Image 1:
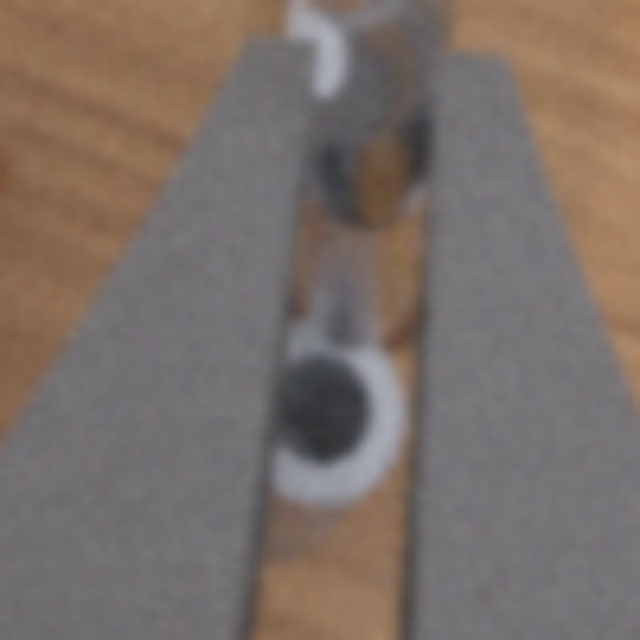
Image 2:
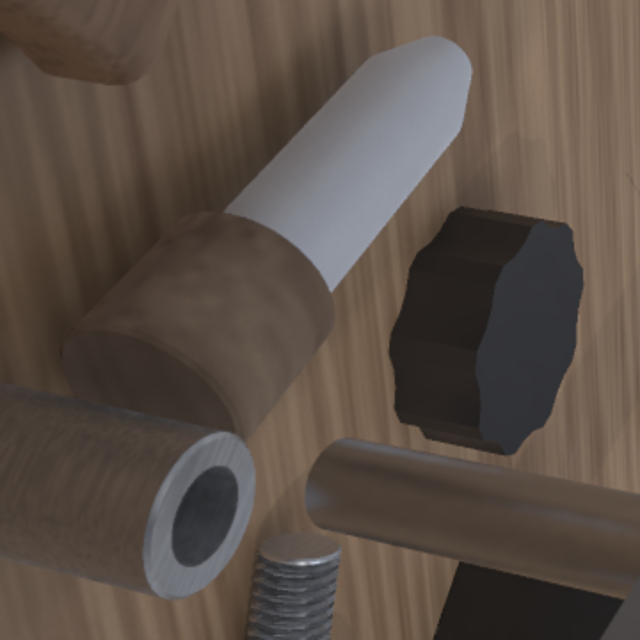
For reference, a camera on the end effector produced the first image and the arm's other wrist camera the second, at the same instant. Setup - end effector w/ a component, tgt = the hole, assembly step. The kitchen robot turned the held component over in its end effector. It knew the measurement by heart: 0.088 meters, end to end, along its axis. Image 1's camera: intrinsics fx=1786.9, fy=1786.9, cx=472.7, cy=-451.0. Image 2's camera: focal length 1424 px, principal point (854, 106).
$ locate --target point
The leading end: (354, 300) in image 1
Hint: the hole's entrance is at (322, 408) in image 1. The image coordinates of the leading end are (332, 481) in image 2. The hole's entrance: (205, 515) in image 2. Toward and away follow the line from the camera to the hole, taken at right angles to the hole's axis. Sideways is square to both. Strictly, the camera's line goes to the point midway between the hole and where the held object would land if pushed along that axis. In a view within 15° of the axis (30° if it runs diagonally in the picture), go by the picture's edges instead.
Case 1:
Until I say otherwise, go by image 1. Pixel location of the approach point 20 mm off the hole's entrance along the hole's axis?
(378, 336)

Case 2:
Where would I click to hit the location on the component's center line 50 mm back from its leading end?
(371, 110)

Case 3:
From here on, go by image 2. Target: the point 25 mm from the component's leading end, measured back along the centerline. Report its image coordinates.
(563, 531)

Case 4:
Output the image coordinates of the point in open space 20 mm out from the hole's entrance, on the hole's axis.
(411, 564)

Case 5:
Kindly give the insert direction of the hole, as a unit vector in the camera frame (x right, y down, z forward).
[-0.97, -0.14, 0.21]

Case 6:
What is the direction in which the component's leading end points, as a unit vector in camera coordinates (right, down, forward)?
[-0.91, -0.05, 0.41]

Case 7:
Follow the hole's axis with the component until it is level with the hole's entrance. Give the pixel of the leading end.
(246, 462)

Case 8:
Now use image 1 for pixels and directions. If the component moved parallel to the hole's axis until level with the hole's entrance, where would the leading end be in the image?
(332, 333)

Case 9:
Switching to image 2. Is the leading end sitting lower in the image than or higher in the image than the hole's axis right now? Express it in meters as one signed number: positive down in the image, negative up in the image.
-0.005

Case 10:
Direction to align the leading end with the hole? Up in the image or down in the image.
down

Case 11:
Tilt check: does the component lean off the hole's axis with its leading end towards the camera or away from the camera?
away

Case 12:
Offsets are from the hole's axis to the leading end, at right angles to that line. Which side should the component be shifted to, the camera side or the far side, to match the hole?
The camera side, 3 mm.
